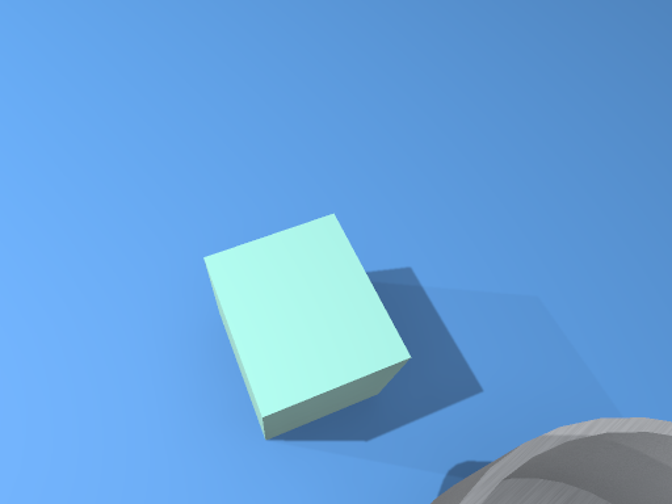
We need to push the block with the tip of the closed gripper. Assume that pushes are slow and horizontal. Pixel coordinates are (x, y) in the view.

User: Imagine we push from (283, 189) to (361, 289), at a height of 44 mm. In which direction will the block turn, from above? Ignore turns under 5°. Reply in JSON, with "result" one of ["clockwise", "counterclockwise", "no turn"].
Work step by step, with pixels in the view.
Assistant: In the view, it goes mostly down.
The center of mass is at (298, 331). Projected to the push's height, it's at (300, 313).
The push's line passes right of the center of mass.
Pushing down, right of the center of mass, turns it clockwise.
Answer: {"result": "clockwise"}
